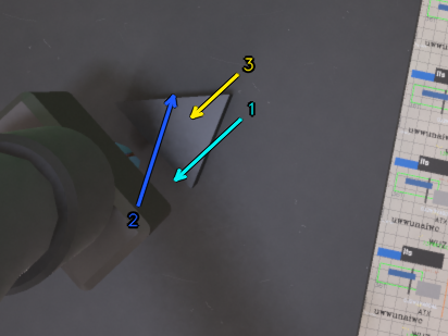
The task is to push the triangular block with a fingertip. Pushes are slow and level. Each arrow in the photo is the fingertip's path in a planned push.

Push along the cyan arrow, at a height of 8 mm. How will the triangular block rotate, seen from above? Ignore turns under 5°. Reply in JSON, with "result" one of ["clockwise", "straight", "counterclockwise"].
{"result": "clockwise"}
